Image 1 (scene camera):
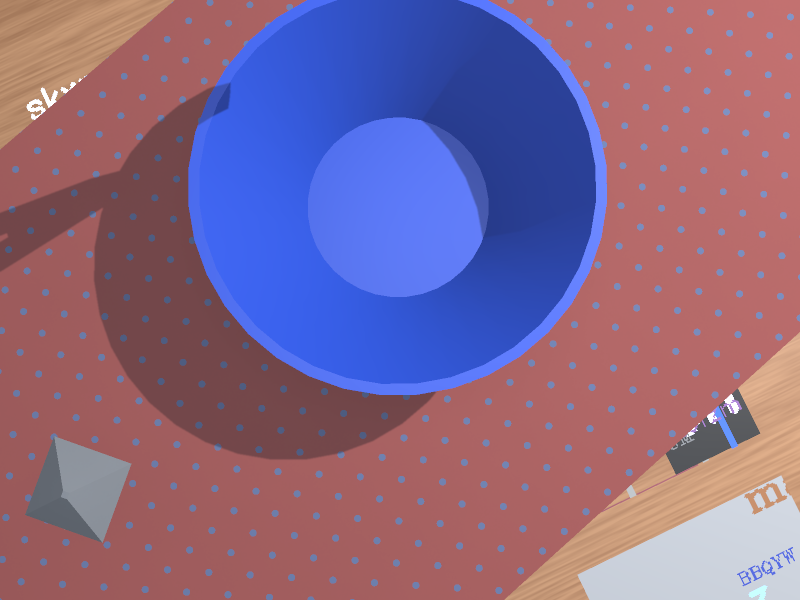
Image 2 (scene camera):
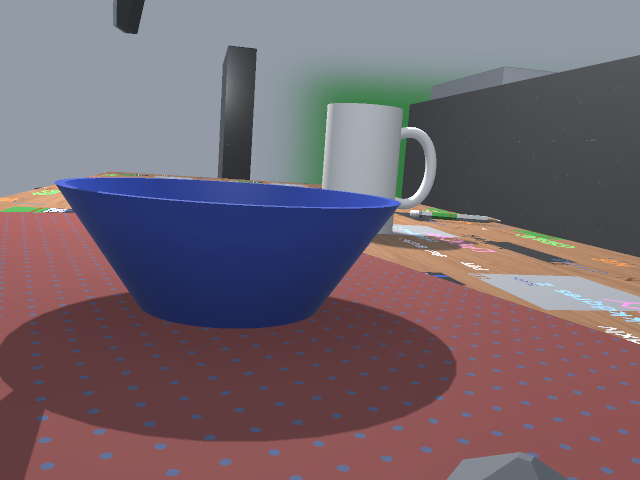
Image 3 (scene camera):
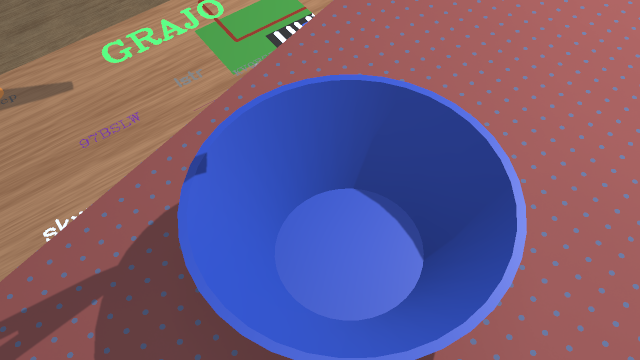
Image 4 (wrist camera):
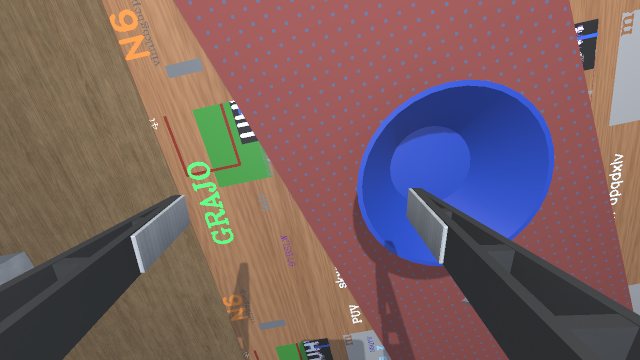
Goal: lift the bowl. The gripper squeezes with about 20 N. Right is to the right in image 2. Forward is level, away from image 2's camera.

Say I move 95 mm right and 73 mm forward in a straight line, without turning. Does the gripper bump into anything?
No
